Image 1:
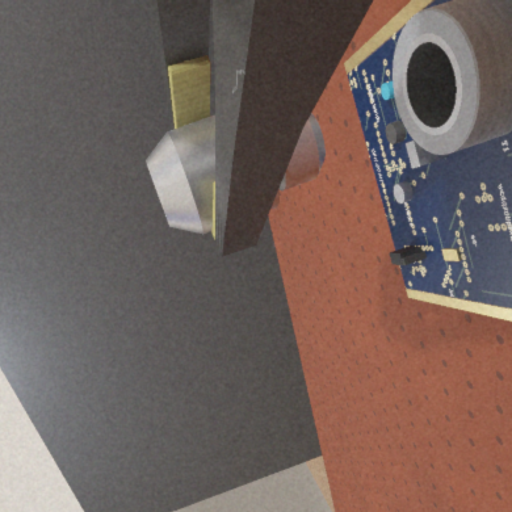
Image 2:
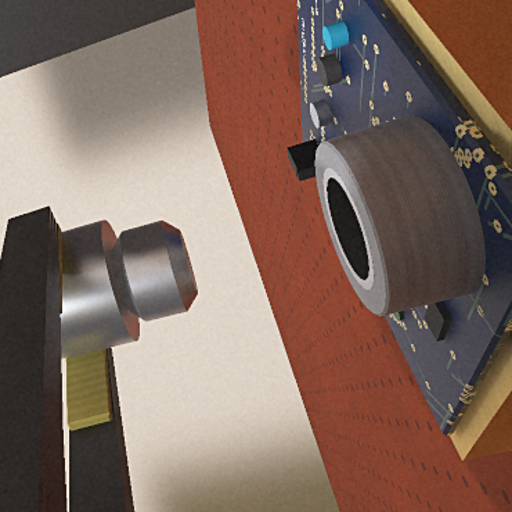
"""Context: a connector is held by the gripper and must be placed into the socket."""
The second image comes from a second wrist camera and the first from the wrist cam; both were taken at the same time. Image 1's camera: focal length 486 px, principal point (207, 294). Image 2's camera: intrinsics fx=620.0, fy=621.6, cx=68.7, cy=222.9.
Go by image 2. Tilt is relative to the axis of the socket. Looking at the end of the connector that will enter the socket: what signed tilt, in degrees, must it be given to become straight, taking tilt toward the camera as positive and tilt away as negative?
-2°
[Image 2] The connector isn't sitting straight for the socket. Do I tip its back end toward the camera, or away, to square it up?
Toward
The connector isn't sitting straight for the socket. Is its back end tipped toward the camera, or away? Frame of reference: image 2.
Away
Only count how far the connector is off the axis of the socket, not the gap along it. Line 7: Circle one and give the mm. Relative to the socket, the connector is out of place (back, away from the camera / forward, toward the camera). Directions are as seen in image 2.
Back, away from the camera, 4 mm
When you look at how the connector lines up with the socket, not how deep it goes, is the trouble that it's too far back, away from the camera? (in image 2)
Yes
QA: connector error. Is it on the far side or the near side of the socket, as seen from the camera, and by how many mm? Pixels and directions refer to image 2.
Far side, 4 mm
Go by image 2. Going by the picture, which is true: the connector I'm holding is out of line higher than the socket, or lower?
higher
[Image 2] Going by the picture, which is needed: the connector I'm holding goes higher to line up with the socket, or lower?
lower
